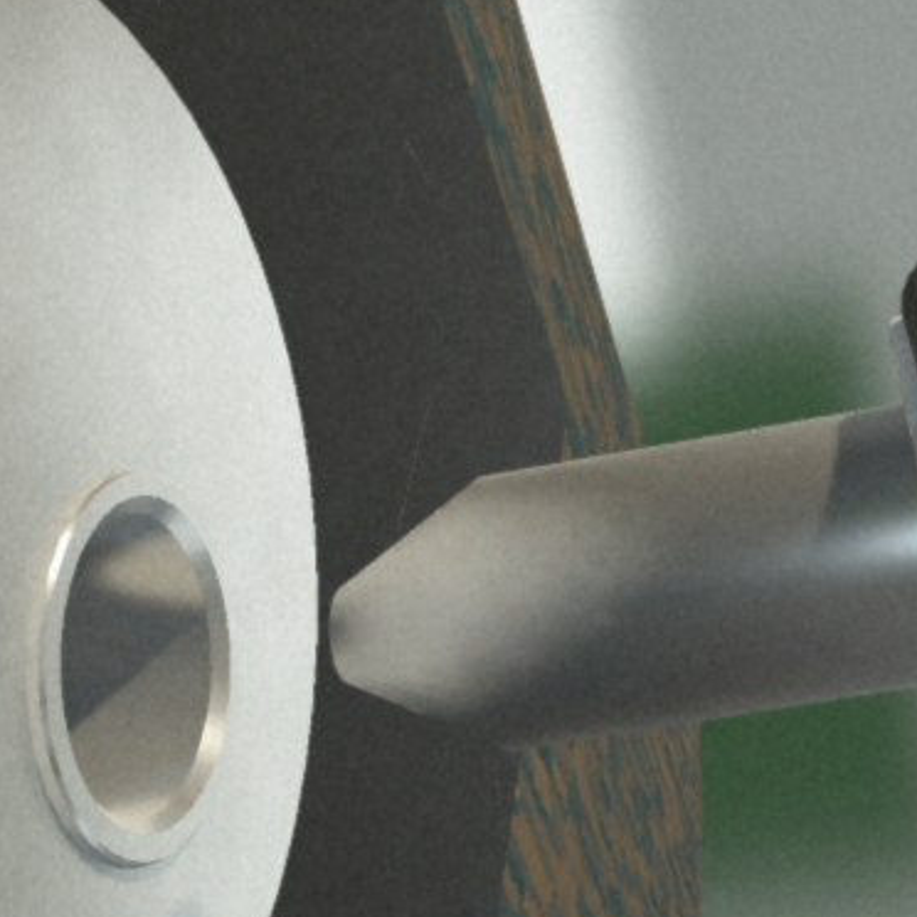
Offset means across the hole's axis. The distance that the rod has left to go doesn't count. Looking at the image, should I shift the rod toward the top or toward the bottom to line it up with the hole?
Shift it toward the top of the image.
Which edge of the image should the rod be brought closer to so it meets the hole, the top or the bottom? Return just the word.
top
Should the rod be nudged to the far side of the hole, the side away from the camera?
Yes
